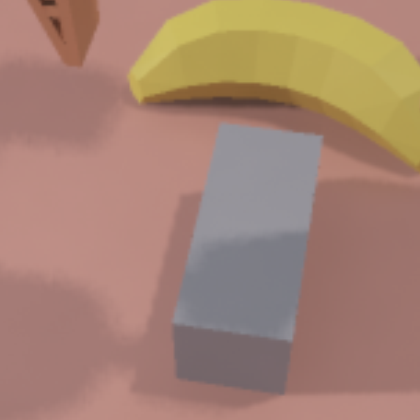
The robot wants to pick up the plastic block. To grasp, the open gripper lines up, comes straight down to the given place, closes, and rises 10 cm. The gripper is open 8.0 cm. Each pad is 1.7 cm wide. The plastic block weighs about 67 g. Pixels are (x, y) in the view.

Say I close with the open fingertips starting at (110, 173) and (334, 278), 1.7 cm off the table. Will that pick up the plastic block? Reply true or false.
true
